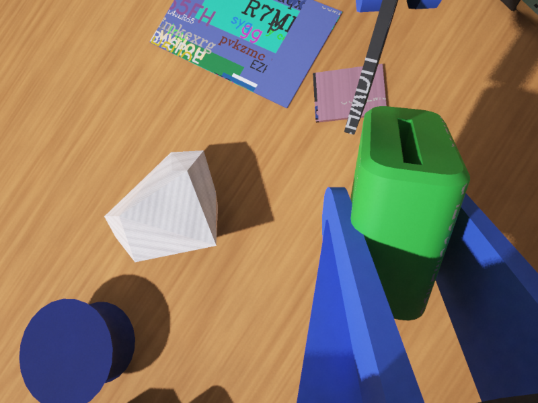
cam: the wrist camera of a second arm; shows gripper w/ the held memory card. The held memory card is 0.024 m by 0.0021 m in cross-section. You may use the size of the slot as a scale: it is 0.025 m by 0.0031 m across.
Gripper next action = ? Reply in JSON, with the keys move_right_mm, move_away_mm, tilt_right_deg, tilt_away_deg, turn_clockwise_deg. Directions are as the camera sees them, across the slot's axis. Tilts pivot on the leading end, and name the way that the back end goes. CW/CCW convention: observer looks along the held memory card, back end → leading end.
{"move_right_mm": 11.5, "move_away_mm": -3.5, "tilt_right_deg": -8, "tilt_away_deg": -1, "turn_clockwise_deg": -4}
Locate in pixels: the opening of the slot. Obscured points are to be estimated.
(408, 138)
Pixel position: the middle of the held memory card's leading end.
(356, 115)
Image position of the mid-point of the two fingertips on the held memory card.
(394, 9)
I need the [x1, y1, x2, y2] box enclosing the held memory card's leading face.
[343, 100, 366, 135]
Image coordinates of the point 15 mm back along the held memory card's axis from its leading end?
(378, 44)
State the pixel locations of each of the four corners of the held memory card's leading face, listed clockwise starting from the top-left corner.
(358, 100), (366, 102), (354, 135), (343, 132)
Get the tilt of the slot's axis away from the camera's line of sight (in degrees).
70
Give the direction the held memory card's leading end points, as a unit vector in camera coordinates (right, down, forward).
[-0.16, 0.82, 0.54]
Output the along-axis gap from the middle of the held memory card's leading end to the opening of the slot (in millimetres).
2.3
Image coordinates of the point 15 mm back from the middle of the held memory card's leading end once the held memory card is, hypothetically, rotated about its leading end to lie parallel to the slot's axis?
(367, 42)
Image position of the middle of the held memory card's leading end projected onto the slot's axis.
(410, 128)
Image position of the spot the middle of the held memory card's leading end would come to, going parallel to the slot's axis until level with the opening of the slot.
(354, 125)
